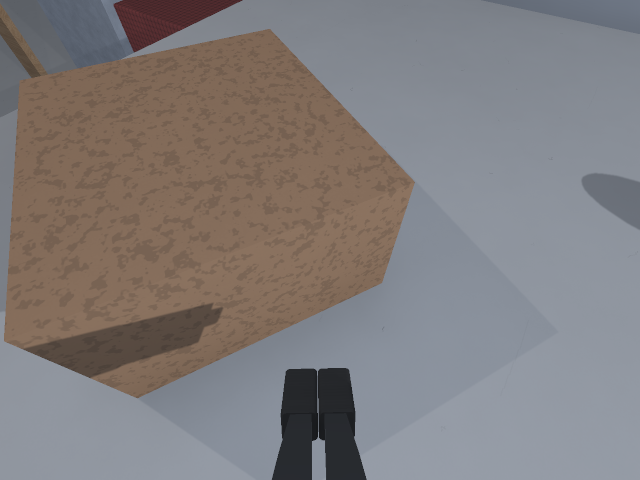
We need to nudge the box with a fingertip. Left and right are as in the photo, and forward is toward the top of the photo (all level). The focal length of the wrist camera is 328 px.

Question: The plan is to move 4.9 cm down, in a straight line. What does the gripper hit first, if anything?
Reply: Nothing
